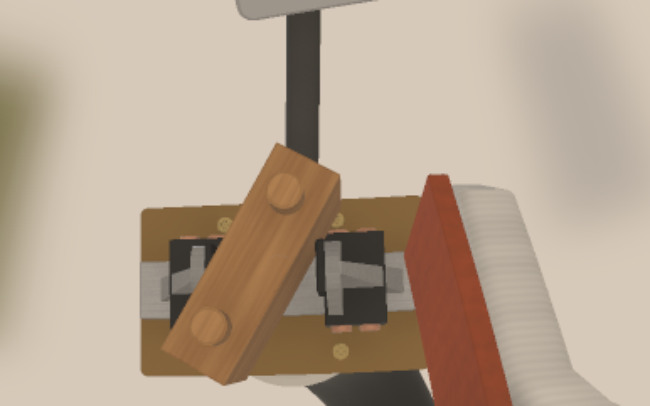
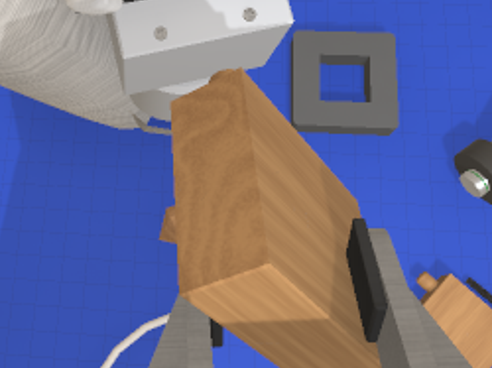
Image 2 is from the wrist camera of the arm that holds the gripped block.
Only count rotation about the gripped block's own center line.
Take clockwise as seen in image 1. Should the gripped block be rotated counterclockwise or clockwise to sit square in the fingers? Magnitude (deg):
Counterclockwise, 31 degrees
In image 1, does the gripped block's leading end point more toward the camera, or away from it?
Toward
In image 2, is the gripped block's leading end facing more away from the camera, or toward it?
Away
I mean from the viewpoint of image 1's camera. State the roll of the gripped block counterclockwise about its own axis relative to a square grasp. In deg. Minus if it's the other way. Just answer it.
-31
